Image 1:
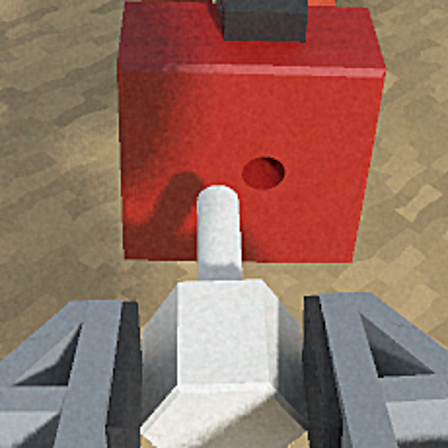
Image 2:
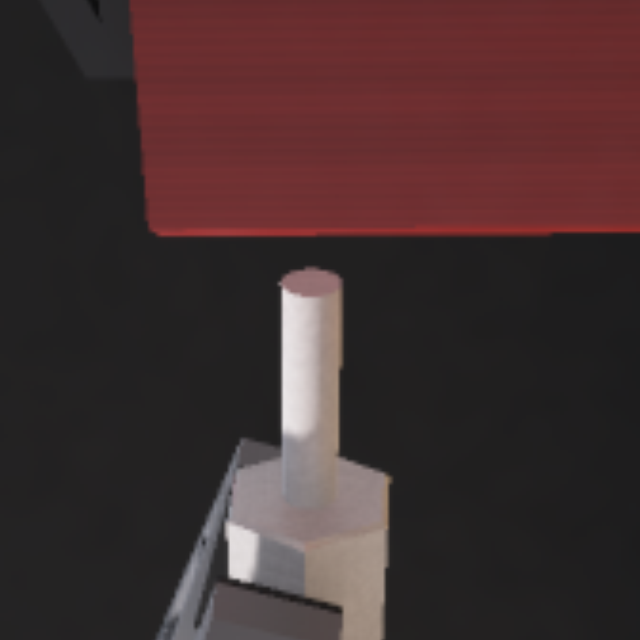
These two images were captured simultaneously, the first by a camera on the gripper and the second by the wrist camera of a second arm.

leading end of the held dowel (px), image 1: [217, 201]
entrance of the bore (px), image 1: [263, 173]
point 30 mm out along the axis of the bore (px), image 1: [276, 347]
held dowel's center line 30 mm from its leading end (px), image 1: [223, 406]
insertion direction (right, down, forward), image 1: [0.02, -0.63, 0.78]
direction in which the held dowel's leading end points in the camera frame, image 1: [0.01, -0.62, 0.78]
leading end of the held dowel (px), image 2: [311, 282]
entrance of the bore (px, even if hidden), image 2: [400, 149]
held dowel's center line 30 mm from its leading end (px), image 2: [309, 590]
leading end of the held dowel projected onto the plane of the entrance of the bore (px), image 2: [311, 114]
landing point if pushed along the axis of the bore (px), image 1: [216, 135]
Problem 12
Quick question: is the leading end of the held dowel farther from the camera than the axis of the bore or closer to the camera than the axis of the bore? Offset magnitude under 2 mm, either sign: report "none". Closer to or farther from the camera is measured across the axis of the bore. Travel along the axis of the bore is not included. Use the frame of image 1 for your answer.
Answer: closer
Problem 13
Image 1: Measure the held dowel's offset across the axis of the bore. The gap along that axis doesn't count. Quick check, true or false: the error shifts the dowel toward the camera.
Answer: True
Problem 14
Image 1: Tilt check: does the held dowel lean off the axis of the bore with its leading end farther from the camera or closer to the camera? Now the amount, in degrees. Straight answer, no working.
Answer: 0 deg
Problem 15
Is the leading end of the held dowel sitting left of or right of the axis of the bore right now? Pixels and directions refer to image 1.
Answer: left
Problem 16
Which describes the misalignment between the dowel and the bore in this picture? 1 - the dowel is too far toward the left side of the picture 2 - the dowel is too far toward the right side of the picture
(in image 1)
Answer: 1
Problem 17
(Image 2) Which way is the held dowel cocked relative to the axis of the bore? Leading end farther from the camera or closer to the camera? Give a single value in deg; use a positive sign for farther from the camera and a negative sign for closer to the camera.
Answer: 0
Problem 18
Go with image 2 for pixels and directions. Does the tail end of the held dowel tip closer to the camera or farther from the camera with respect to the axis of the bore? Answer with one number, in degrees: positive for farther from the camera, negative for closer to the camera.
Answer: 0
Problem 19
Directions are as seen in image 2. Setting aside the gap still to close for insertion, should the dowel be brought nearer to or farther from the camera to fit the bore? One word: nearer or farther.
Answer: nearer
